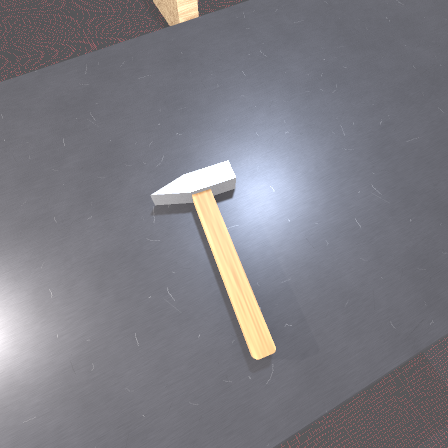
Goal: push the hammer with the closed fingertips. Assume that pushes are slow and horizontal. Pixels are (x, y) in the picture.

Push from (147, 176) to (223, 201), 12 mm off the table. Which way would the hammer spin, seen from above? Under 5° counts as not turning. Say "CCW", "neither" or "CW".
CCW
